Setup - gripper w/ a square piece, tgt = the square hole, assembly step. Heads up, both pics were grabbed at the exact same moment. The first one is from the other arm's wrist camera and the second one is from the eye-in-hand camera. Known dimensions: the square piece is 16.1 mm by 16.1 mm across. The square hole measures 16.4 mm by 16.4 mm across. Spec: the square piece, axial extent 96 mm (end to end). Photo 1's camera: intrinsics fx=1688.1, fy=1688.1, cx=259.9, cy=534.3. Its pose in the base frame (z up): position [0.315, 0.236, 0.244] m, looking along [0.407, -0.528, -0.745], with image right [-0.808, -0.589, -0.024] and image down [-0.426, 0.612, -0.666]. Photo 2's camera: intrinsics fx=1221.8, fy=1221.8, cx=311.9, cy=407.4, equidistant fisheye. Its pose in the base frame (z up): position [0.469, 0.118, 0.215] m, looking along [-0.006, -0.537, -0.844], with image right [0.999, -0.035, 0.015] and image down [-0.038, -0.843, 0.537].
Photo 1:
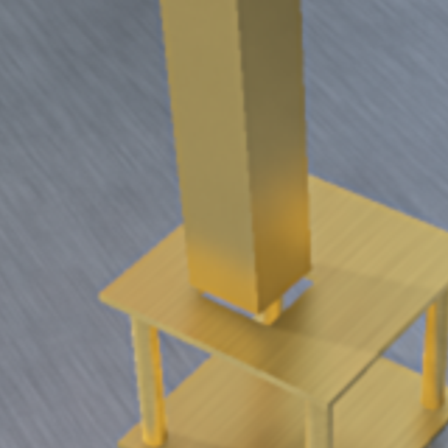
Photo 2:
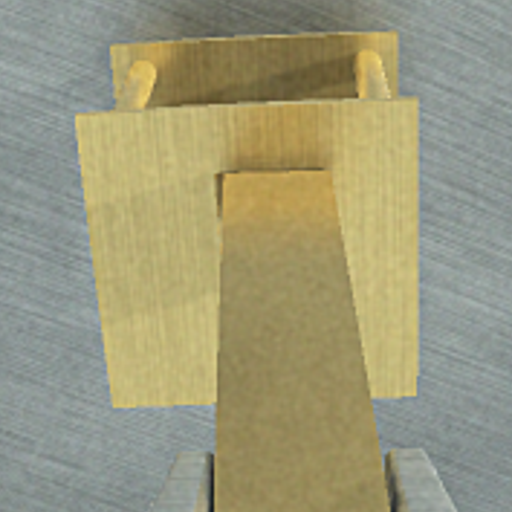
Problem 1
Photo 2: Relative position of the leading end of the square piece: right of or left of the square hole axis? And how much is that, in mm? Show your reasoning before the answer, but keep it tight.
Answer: Leading end at (278,220), square hole at (270,219)
Gap along the axis ≈ 1.6 mm
Pushed straight in, it lands at (278,216)
Its miss has a component of 7.2 px right
Scale that way ≈ 6.47 px/mm
Offset = 7.2 / 6.47 = 1.1 mm
So: right, 1.1 mm
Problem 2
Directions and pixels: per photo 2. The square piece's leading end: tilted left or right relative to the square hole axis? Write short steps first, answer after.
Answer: Leading end at (278,220)
50 mm back along its center line: (289,391)
If it were straight, that would be at (274,391)
The difference has a component of 15.5 px right
At about 8.5 px/mm, that's 15.5 / 8.5 = 1.8 mm
Its back end leans asin(1.8 / 50) = 2° that way, so its leading end points left
So: left
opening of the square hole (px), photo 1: (257,285)
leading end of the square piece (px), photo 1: (250,277)
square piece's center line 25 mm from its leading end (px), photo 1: (242,163)
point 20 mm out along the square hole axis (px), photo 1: (255,197)
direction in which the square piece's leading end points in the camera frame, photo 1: [0.05, 0.68, 0.73]
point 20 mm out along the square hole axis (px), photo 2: (268,276)
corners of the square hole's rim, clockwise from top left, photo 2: (214,173), (322,168), (325,265), (221,269)
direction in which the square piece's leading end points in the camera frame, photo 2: [-0.05, -0.54, 0.84]
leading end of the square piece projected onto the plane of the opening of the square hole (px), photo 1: (251,284)
